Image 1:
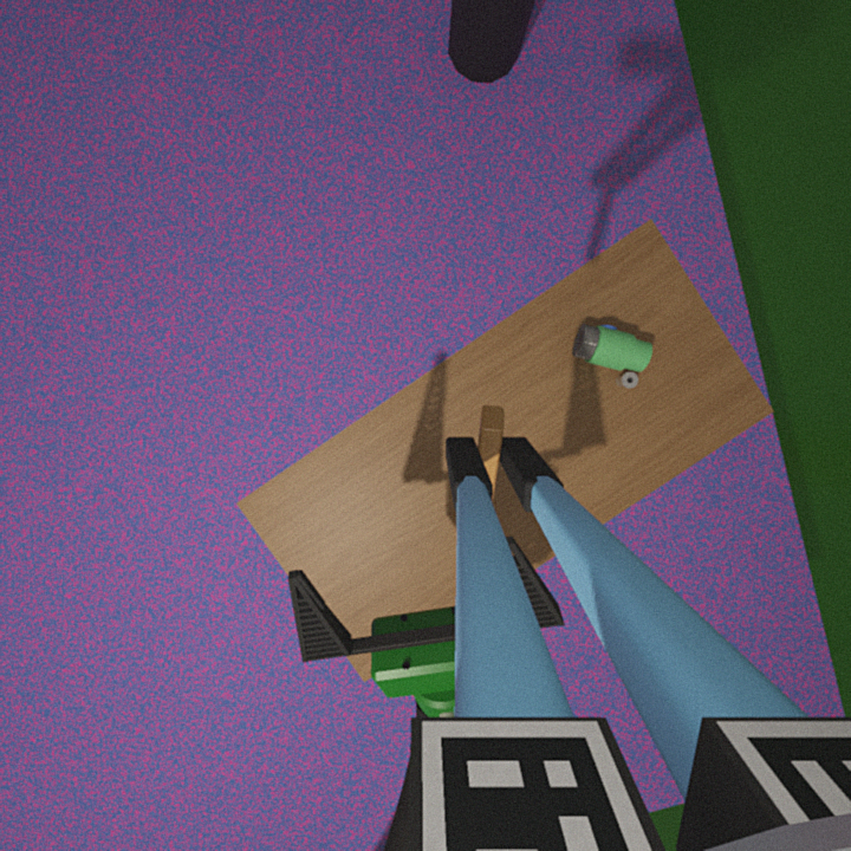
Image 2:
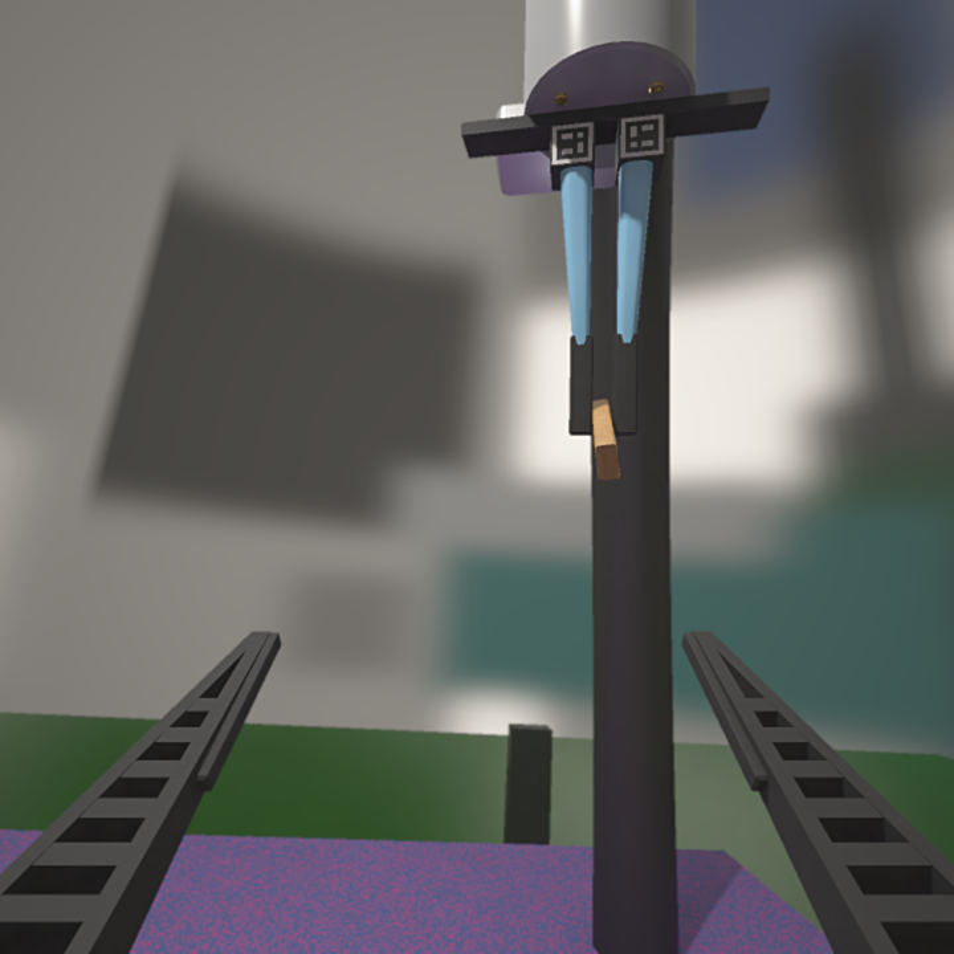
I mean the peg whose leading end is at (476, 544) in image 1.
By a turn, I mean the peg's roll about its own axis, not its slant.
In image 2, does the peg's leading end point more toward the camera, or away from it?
toward
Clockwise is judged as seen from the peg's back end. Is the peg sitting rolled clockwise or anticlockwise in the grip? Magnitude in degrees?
8 deg clockwise
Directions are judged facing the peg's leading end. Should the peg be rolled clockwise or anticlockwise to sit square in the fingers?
clockwise
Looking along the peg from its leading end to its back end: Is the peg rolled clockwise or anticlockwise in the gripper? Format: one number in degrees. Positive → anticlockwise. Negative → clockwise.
+8
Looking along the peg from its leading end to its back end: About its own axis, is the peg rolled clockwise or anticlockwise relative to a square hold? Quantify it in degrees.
8 deg anticlockwise
